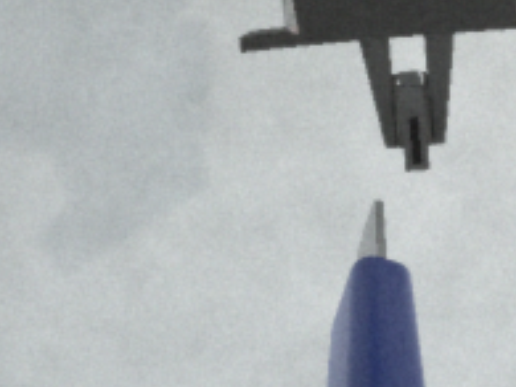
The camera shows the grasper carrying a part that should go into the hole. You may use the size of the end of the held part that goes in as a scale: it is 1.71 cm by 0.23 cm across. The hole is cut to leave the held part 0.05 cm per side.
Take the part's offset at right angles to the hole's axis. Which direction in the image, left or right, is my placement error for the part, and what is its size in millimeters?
Left, 15.0 mm

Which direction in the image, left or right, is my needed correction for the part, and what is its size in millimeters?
Right, 15.0 mm

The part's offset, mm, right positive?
-15.0 mm

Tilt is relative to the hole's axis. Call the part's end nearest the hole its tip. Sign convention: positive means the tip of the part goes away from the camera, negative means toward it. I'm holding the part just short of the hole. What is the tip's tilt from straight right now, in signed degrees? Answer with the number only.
4.5

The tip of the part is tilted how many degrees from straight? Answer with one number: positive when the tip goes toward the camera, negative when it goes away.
-4.5°

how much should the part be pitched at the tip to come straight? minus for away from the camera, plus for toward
+4.5°

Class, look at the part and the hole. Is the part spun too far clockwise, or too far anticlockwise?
clockwise

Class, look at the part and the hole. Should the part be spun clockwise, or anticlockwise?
anticlockwise

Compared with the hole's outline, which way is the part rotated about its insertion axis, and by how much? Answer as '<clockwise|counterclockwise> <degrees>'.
clockwise 22.5

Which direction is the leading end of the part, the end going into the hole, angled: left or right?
left
